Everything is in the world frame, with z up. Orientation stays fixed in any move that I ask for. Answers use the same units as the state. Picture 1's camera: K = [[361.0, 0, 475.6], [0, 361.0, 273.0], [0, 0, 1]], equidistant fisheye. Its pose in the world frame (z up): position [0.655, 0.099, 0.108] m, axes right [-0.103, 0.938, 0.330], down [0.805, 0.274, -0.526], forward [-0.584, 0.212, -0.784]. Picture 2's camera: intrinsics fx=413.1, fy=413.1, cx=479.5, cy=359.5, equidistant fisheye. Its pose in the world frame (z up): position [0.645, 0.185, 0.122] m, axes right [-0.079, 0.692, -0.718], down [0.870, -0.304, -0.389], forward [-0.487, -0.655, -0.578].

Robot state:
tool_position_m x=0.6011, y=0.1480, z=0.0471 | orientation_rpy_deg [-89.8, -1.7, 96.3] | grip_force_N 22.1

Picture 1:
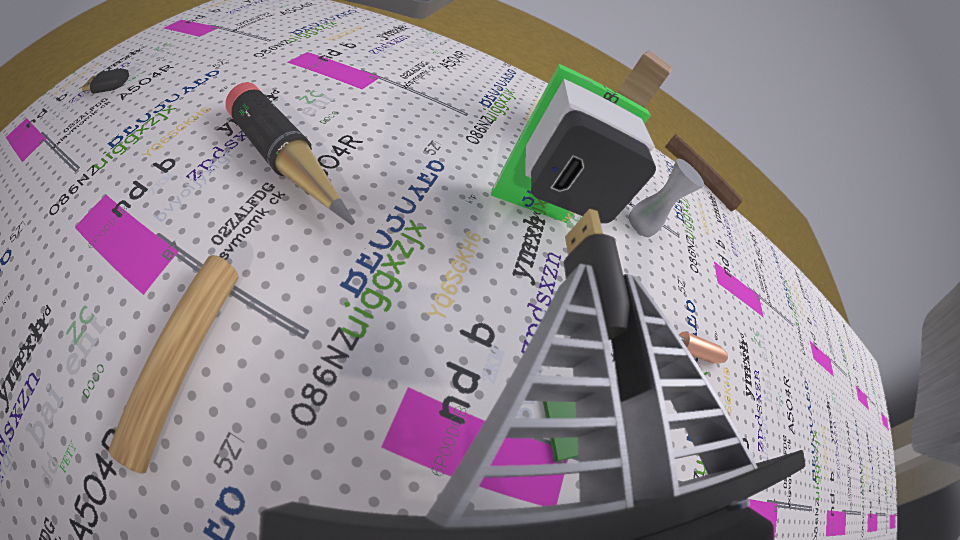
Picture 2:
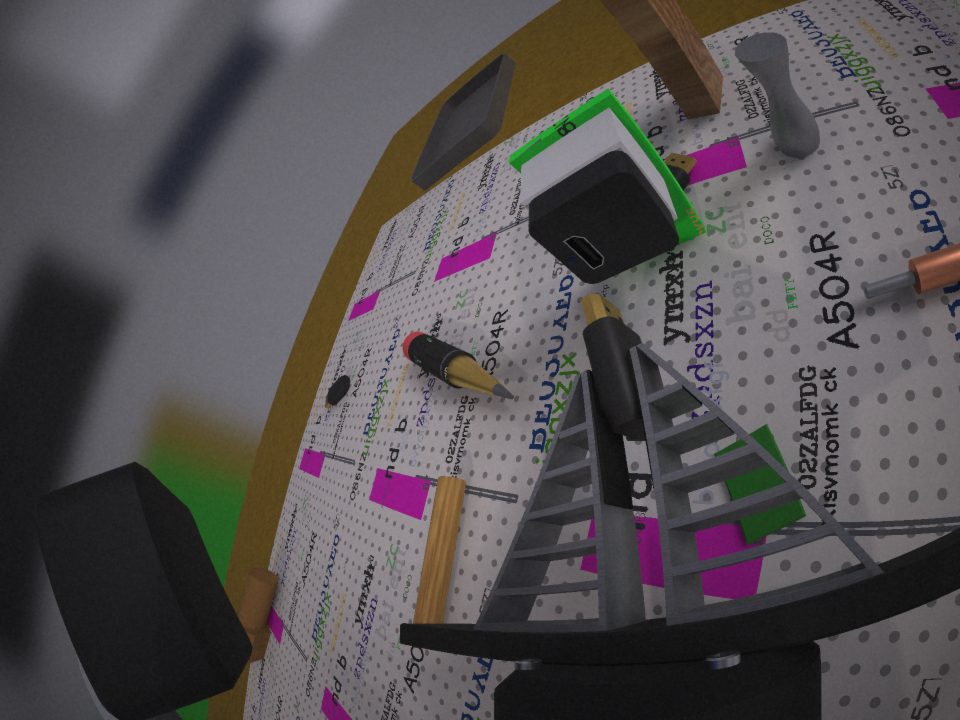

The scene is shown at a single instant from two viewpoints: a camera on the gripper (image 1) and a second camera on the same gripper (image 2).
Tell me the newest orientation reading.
[-89.8, -1.7, 96.3]

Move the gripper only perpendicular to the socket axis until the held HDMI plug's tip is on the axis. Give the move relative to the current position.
x=0.0000, y=-0.0032, z=0.0001

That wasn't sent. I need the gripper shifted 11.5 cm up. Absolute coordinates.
x=0.6011, y=0.1480, z=0.1621
